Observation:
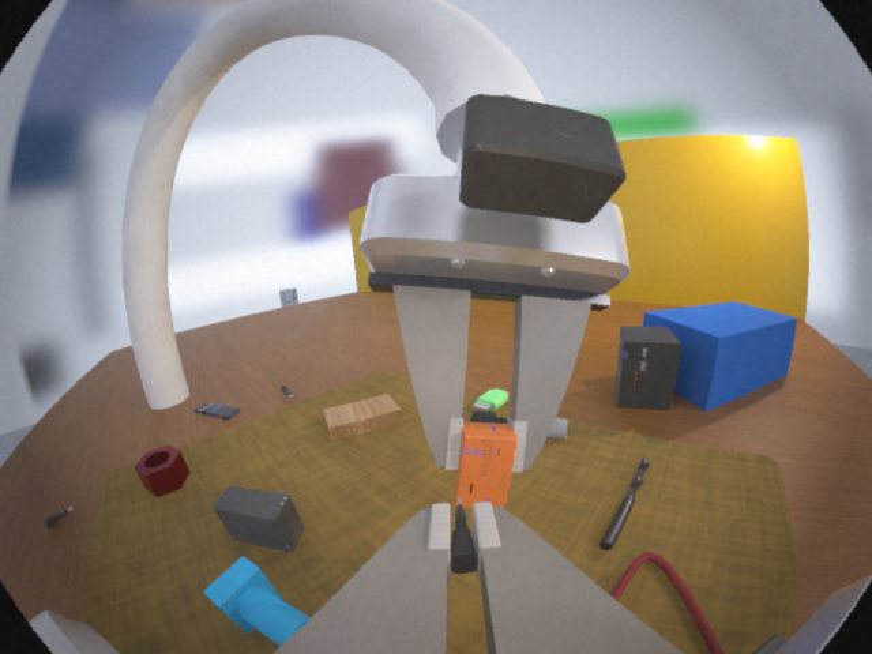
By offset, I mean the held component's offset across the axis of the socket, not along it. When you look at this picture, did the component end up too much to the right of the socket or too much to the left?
left

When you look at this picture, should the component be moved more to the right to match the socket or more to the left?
right

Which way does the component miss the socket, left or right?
left

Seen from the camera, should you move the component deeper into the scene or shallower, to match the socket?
Deeper

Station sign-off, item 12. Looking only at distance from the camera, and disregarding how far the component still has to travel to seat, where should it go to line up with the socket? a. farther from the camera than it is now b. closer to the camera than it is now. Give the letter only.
a

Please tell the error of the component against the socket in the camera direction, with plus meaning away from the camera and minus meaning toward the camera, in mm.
-2 mm
